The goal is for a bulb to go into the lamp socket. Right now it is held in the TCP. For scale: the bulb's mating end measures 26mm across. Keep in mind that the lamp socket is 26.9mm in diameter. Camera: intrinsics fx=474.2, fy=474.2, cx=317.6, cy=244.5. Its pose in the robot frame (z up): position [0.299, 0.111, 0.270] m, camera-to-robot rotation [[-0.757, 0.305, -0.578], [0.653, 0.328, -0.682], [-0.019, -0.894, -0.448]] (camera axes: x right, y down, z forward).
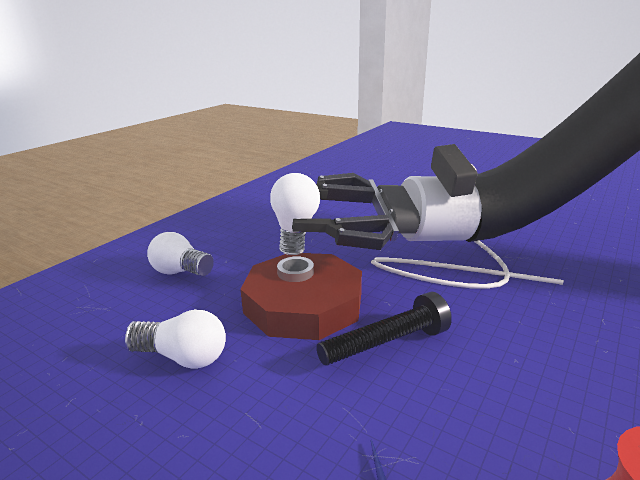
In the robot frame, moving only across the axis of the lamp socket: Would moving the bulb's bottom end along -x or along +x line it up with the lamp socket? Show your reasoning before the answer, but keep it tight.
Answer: Move right ≈ 2.9 mm, along [-0.80, 0.60, 0.00]
Move to the far side ≈ -10.0 mm, along [-0.60, -0.80, 0.00]
x: 2.9 × -0.8 + -10.0 × -0.6 = 3.7 mm
Final answer: +x
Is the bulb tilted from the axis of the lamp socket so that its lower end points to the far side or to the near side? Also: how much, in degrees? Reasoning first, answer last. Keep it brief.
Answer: If it were straight, the bulb would be seen about 63° from end-on
It's seen about 65° from end-on
Its top leans 65 - 63 = 2° to the far side, so its lower end points to the near side
Final answer: 2° to the near side
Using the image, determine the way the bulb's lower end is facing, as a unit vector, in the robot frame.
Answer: [0.10, -0.03, -0.99]
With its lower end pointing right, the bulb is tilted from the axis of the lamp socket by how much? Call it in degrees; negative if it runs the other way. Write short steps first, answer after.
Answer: Lower end at (291, 250)
50 mm back along its center line: (294, 203)
If it were straight, that would be at (289, 204)
The difference has a component of 5.3 px right
At about 1.03 px/mm, that's 5.3 / 1.03 = 5.1 mm
Its top leans asin(5.1 / 50) = 6° that way, so its lower end points left
Final answer: -6
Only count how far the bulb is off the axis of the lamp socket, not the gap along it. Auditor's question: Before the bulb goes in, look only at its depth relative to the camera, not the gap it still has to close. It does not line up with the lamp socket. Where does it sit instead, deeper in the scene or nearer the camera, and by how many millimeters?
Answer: Deeper in the scene, 10.0 mm
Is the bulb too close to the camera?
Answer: No.
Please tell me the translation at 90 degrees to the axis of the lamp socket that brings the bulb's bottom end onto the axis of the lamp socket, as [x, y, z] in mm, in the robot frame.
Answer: [3.7, 9.8, 0.0]
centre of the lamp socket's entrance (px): (295, 265)
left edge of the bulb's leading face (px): (280, 249)
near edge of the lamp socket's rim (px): (295, 271)
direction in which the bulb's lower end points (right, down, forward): [-0.08, 0.91, 0.41]
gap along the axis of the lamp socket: 12.1 mm
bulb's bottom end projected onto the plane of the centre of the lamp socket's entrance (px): (292, 260)
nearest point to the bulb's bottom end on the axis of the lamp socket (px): (294, 254)
